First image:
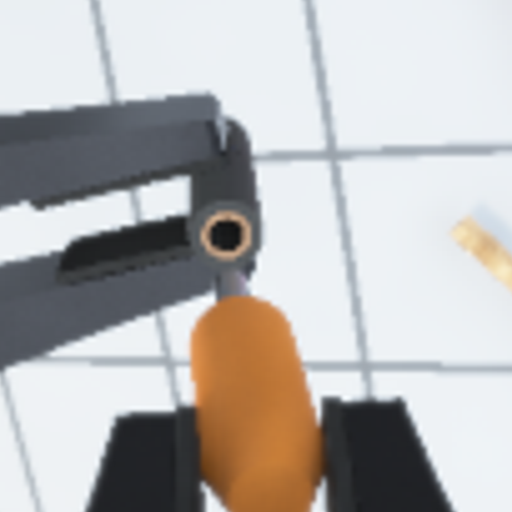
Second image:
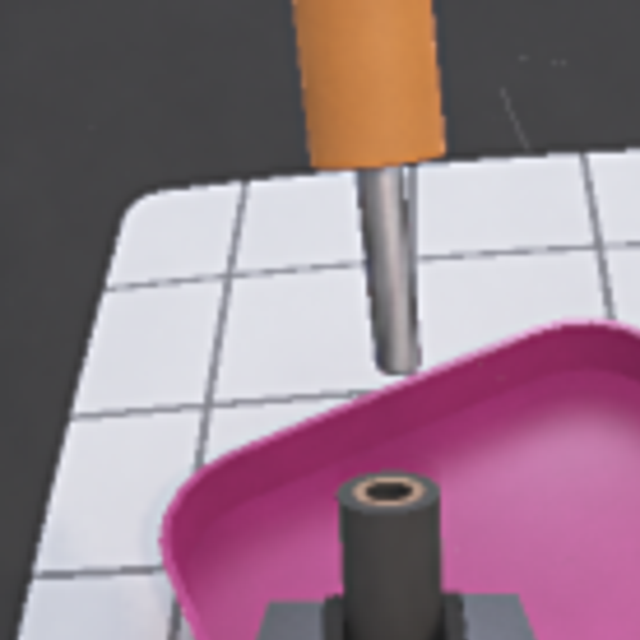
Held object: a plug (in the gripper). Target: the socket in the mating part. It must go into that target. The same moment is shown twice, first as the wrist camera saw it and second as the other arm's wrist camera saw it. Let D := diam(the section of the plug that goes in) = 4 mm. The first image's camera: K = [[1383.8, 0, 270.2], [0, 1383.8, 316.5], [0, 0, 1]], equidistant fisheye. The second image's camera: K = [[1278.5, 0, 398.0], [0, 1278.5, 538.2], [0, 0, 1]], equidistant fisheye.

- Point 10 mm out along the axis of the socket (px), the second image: [385, 383]
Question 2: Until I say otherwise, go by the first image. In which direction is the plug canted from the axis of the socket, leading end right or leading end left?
Left
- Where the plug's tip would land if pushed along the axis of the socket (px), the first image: [227, 245]
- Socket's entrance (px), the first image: [226, 235]
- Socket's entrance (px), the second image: [388, 491]
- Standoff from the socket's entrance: 11.1 mm
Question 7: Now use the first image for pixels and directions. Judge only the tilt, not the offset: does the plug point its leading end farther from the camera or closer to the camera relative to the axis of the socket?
Farther
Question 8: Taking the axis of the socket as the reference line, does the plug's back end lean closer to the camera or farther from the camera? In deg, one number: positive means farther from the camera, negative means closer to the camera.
-4.1
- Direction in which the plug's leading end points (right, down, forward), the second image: [0.10, 0.91, 0.40]
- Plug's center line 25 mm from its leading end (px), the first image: [247, 373]
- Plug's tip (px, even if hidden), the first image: [230, 283]
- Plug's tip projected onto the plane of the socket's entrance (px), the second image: [403, 492]
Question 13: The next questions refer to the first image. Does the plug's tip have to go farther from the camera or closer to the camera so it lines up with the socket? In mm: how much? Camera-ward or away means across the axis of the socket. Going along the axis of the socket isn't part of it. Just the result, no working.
1.3 mm closer
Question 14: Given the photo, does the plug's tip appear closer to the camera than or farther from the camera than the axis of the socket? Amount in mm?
1.3 mm farther
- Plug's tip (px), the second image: [399, 371]
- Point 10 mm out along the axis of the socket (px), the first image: [229, 269]
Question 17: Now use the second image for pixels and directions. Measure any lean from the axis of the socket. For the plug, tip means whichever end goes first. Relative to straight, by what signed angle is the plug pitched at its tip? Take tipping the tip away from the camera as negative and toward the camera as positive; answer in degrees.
+2.6°
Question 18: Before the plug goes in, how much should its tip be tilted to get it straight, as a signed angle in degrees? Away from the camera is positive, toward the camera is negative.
+2.6°
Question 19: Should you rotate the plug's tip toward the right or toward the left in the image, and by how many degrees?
Toward the left, 3.7°
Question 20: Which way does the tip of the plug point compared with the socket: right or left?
Right
